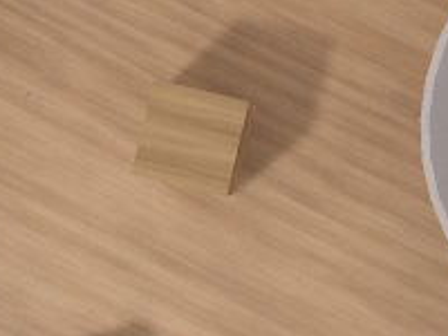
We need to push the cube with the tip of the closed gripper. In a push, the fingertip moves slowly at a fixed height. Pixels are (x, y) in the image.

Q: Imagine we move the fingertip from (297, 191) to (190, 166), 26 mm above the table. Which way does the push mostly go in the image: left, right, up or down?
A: left

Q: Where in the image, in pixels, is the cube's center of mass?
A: (195, 138)

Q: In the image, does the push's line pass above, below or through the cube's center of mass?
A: Below it

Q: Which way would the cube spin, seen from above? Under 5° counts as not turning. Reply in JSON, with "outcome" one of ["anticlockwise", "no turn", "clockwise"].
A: {"outcome": "clockwise"}
